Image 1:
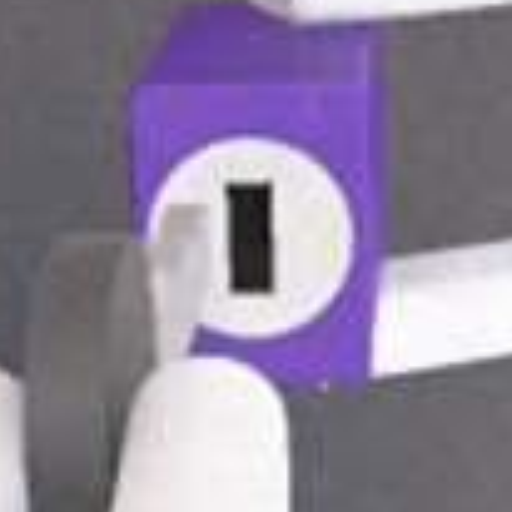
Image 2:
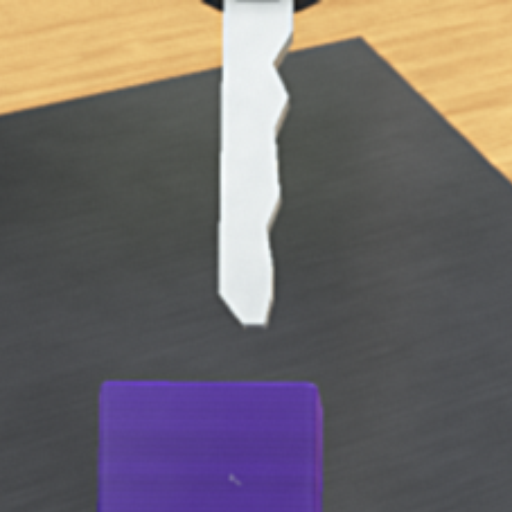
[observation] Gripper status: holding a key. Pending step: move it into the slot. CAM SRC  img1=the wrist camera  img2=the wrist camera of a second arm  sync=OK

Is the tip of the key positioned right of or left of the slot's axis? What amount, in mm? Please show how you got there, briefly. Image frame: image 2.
Tip at x=254, y=326, slot at x=218, y=396
Gap along the axis ≈ 7.4 mm
Pushed straight in, it lands at x=253, y=401
Its miss has a component of 35.4 px right
Scale that way ≈ 10.38 px/mm
Offset = 35.4 / 10.38 = 3.4 mm
Answer: right, 3.4 mm
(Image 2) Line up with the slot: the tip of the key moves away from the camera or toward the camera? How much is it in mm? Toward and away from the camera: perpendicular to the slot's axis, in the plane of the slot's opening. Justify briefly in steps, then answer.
Image 2: tip at x=254, y=326, slot at x=218, y=396
Image 1: tip at x=191, y=220, slot at x=250, y=238
Let g be the gap along the axis, d the offset away from image 2's camera, and s the offset to the right in image 2
s ≈ 3.4 mm
In image 2 it looks 6.9 mm out along the axis: 0.99 g - 0.17 d = 6.9
In image 1 it looks -3.7 mm across the axis (right is positive): -0.91 d - 0.42 s = -3.7
Solving: g = 7.4 mm, d = 2.5 mm
Answer: toward, 2.5 mm
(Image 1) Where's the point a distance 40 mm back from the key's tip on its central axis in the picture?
x=102, y=442
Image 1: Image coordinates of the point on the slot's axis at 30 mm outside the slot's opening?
x=206, y=386
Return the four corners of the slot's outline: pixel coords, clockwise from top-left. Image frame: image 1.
x=224, y=180, x=272, y=179, x=276, y=296, x=228, y=296
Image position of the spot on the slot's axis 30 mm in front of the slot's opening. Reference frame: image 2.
x=223, y=87
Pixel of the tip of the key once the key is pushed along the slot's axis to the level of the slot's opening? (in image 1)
x=203, y=191
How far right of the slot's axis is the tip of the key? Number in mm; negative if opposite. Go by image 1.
-2.9
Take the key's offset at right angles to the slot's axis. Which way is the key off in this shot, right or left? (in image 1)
It's off to the left.
